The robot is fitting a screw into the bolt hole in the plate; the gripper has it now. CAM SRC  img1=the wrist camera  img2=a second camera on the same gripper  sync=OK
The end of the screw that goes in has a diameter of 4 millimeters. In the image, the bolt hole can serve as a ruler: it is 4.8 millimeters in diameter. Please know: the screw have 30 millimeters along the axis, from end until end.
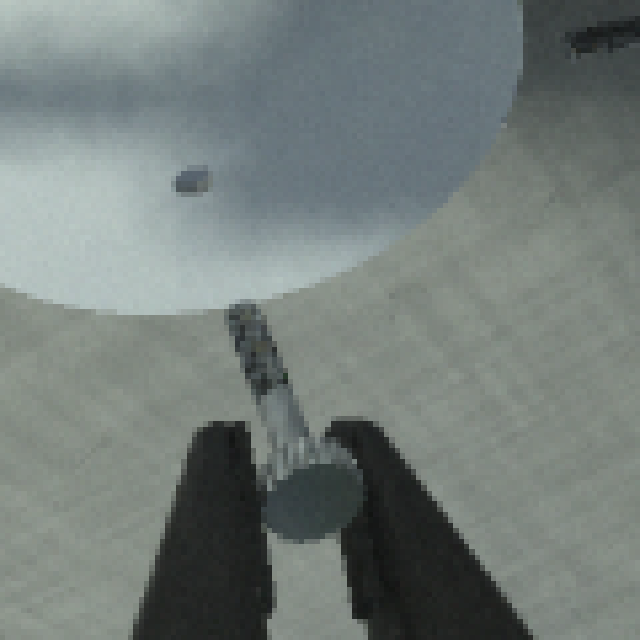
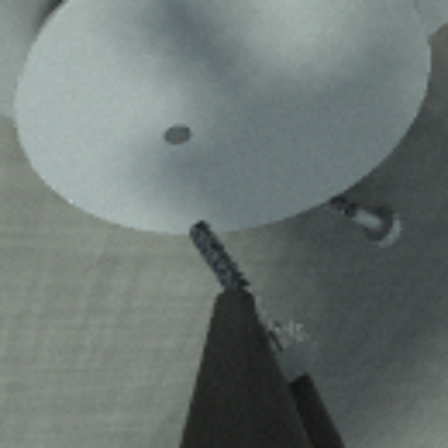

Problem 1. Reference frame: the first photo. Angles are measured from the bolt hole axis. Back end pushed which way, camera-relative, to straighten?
Away from the camera.

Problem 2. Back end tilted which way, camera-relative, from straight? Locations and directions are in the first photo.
Toward the camera.

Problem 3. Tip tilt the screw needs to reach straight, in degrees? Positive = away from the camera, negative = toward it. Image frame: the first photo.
-19°

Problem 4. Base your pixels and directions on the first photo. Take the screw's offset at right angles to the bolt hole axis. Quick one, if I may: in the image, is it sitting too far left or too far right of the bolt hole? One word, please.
right

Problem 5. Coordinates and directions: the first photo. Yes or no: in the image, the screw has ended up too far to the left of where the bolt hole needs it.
No

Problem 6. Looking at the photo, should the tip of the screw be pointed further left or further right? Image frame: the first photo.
It should be pointed further right.

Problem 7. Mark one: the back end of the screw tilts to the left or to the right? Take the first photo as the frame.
right

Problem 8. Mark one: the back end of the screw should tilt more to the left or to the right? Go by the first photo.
left
